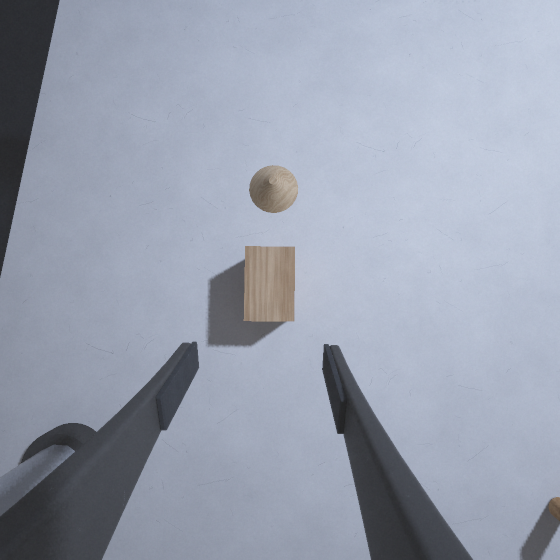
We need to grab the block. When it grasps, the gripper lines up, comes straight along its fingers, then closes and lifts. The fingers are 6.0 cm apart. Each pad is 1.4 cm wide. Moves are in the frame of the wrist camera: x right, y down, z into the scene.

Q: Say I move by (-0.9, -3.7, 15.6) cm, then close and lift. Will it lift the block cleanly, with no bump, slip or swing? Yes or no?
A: No

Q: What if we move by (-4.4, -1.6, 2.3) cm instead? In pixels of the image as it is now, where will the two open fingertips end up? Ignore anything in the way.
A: (134, 315) and (239, 317)
